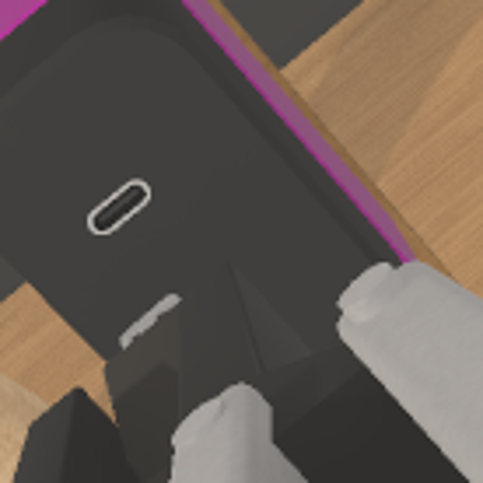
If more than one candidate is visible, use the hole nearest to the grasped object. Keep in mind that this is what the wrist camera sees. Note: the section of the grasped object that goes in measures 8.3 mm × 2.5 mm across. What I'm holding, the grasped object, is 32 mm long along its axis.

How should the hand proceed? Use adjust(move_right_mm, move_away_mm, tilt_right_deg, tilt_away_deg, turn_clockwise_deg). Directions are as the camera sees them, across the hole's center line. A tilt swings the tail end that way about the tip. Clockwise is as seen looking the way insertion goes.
adjust(-1.0, 3.2, -3, -1, 1)

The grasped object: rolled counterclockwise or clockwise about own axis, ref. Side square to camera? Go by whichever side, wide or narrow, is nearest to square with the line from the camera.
Counterclockwise

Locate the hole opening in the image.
(119, 207)

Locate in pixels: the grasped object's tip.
(151, 321)

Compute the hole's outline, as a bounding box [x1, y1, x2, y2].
[92, 184, 146, 231]

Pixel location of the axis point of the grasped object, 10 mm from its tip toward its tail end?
(165, 361)

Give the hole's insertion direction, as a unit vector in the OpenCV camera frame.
[-0.11, -0.36, 0.93]

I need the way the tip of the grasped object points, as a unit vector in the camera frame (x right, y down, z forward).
[-0.16, -0.36, 0.92]

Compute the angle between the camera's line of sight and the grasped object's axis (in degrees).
26

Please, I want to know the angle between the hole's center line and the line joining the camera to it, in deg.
21

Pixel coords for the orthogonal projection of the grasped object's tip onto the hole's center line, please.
(148, 349)

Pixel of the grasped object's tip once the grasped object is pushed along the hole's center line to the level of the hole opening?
(121, 184)
